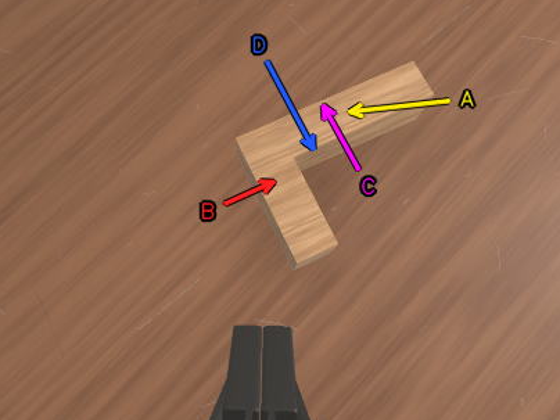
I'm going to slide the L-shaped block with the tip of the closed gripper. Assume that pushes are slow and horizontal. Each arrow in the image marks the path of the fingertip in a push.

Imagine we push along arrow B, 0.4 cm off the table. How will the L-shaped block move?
It slides along with almost no turn.
